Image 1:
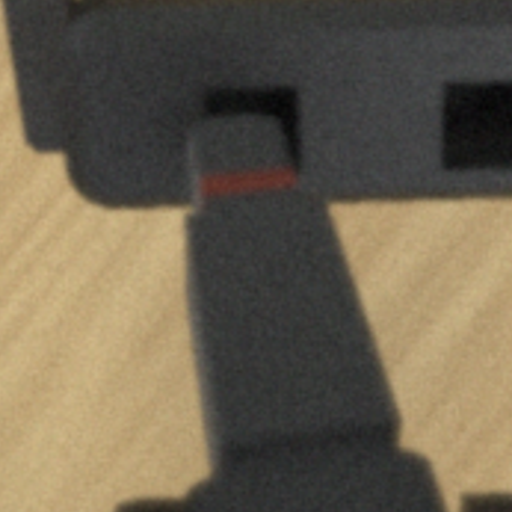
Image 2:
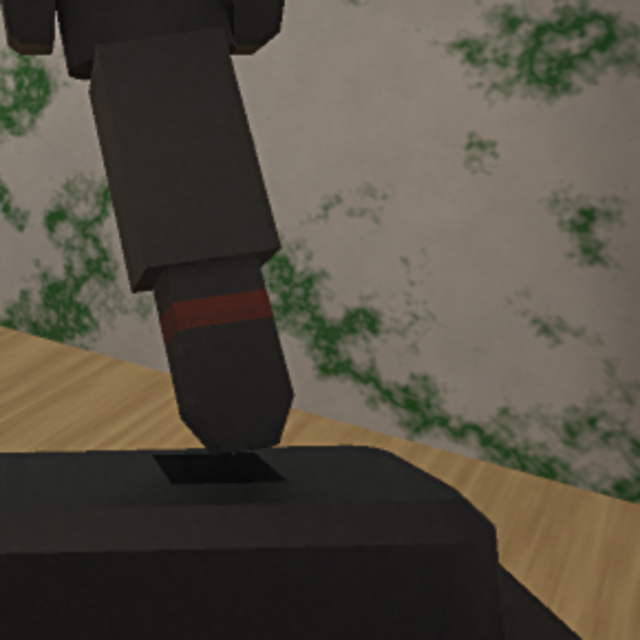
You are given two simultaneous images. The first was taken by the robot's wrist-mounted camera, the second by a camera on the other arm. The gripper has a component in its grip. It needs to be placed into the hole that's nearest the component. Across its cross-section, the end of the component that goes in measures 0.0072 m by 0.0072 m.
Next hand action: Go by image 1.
Tilt the component's tail end 6° left and 17° toward the camera, pivoting on its tip. Move the component 2.2 mm right. Then guide it straight in.
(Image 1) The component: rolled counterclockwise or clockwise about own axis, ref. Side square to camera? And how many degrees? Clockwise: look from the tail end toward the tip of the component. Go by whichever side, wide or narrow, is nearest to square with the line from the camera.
Clockwise, 10°
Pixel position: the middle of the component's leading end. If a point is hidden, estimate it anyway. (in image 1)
(228, 136)
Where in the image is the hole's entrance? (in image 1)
(253, 132)
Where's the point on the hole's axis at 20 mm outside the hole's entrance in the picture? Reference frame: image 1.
(265, 244)
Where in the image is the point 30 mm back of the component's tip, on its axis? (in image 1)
(299, 440)
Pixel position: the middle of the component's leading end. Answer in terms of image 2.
(244, 450)
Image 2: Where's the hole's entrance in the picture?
(215, 467)
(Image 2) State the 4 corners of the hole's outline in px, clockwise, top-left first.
(151, 454), (254, 452), (288, 481), (171, 484)
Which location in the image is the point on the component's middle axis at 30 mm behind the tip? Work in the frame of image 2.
(159, 91)
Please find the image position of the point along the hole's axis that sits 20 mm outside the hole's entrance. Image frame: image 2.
(203, 198)
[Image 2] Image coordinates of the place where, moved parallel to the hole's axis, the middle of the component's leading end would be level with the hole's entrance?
(245, 467)
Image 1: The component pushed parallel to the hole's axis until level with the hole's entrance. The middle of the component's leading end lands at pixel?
(227, 130)
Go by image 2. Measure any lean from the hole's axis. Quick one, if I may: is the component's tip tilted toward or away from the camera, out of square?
Toward
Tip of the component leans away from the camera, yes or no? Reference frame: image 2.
No
